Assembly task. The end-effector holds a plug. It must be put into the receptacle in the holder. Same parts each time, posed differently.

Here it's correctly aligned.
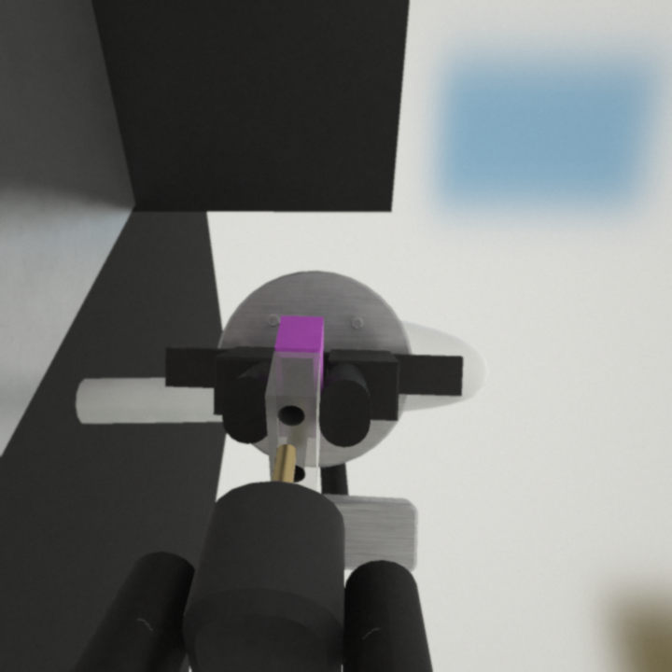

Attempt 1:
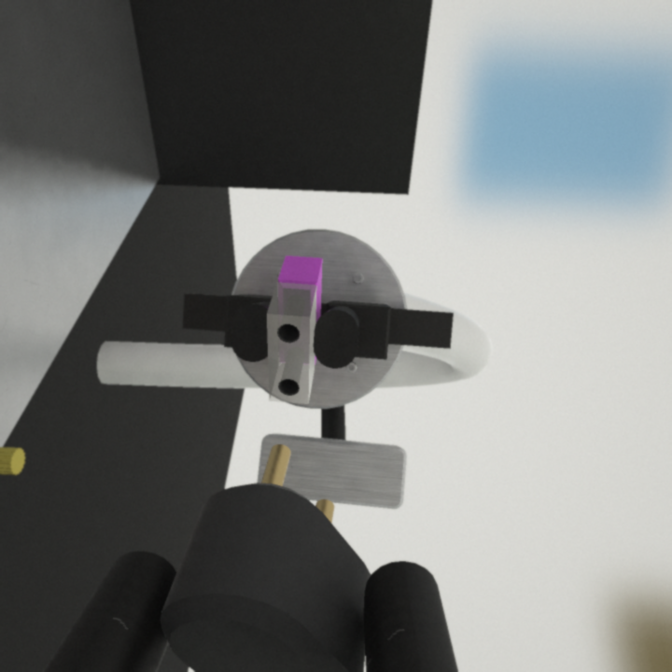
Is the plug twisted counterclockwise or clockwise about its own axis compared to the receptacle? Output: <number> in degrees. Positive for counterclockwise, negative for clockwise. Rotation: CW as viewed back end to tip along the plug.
+32.0
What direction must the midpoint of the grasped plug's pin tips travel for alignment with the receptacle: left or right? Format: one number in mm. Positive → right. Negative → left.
-9.4
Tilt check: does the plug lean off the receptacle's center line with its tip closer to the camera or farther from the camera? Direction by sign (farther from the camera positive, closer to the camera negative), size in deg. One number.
-1.8
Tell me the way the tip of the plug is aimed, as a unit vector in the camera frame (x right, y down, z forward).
[0.13, -0.57, 0.81]

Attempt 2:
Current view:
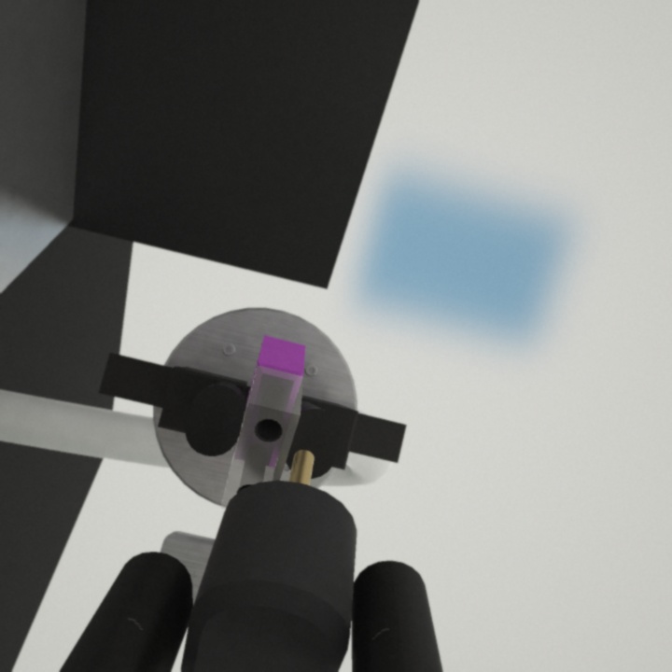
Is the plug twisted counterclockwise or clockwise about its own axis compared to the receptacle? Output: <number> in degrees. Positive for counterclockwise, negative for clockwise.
+2.6
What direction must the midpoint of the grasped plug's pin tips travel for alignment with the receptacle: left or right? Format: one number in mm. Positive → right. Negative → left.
-9.0
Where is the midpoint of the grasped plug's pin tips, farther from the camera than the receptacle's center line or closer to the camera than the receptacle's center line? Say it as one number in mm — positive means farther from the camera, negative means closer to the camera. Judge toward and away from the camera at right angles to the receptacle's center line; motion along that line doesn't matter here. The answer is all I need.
+1.8
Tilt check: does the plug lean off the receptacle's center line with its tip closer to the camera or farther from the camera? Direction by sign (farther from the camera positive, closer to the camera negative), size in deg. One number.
-5.3
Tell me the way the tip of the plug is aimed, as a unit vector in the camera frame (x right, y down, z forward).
[0.09, -0.49, 0.87]

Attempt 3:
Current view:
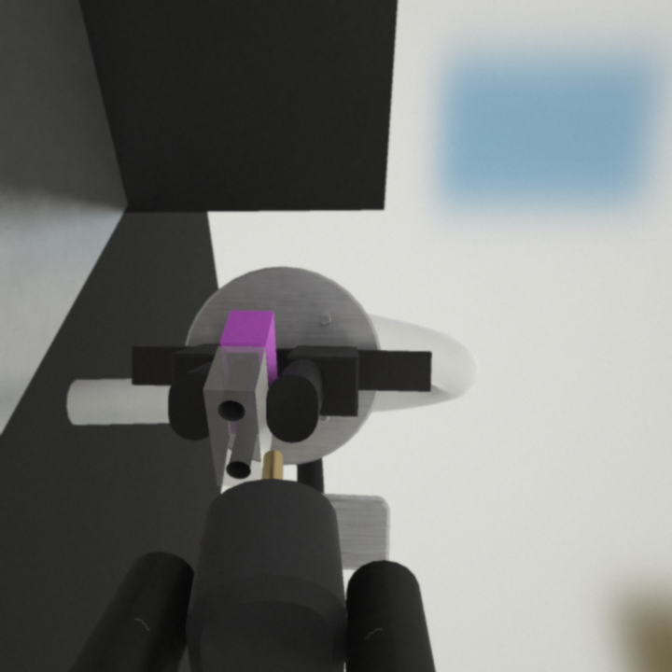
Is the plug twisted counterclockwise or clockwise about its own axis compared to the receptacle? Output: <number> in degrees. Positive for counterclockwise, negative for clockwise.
-1.9
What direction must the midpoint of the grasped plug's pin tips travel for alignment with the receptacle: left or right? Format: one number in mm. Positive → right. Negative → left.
-10.9
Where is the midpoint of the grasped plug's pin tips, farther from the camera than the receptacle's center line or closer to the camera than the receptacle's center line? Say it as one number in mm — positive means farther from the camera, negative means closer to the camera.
+2.7
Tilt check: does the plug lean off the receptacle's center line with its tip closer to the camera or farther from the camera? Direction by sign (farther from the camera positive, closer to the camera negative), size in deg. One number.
+6.0
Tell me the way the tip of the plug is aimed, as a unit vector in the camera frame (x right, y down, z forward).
[-0.07, -0.47, 0.88]

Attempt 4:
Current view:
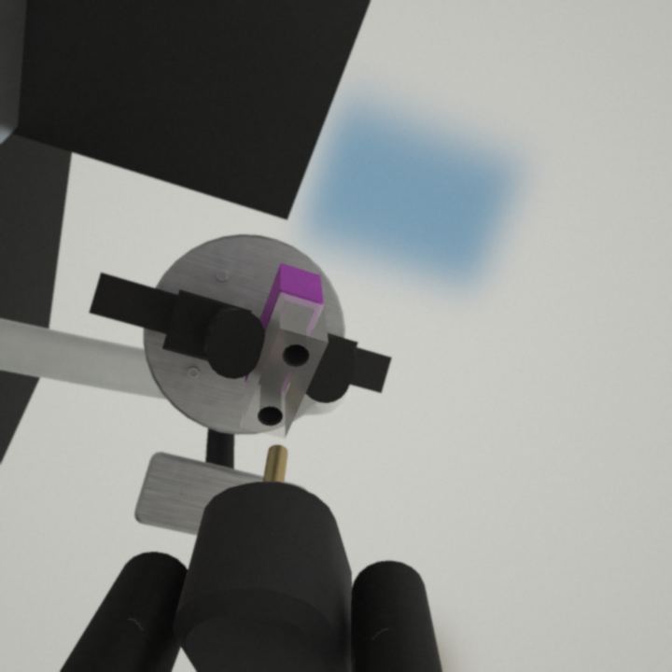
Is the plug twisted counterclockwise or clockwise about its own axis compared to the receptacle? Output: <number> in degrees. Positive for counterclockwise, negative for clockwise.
+32.9
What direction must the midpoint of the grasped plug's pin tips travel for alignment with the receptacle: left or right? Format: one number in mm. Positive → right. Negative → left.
-1.4
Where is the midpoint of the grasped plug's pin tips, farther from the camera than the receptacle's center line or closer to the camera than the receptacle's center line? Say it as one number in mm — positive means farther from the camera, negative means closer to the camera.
+12.7
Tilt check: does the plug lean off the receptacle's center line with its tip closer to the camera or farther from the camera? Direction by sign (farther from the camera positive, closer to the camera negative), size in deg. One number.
-1.3
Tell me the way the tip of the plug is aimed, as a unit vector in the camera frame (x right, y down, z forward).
[0.03, -0.54, 0.84]
